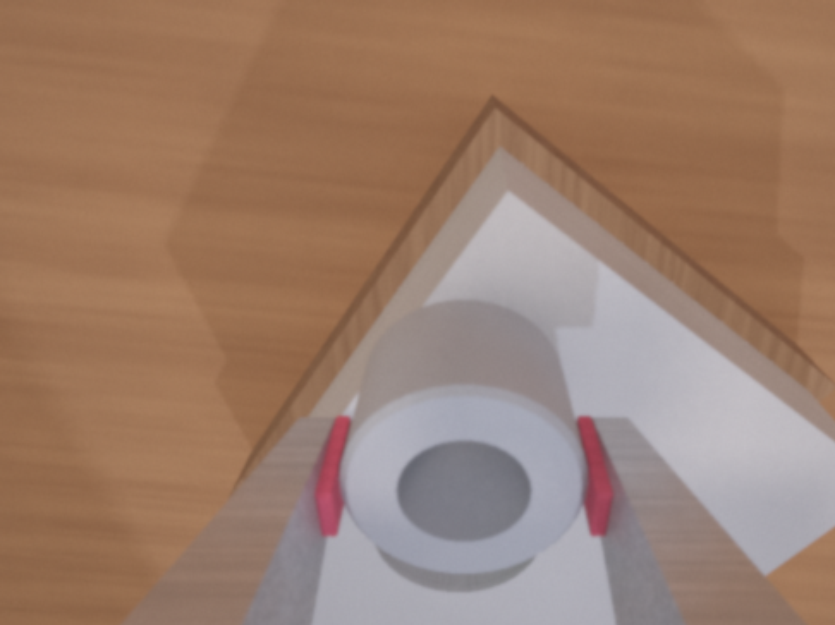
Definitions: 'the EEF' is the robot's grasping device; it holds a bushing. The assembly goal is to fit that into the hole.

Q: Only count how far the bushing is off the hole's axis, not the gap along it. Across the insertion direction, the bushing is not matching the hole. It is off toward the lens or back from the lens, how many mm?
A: Toward the lens, 30.2 mm.

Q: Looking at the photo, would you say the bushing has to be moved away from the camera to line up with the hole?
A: Yes

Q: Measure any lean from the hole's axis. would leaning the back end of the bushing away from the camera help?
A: no

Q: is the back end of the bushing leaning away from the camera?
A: yes

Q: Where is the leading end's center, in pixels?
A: [463, 391]

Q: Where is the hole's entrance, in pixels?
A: [457, 532]

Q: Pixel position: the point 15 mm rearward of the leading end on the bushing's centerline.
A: [463, 453]

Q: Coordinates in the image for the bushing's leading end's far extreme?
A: [461, 469]

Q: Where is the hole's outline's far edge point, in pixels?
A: [455, 592]

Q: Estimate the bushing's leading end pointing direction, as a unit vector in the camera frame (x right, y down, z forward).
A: [0.00, -0.57, 0.82]

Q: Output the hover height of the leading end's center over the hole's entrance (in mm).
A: 1.7

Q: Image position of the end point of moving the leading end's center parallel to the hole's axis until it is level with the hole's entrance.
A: [464, 386]

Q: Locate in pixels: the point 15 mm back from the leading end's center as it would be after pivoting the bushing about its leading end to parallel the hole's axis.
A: [462, 450]
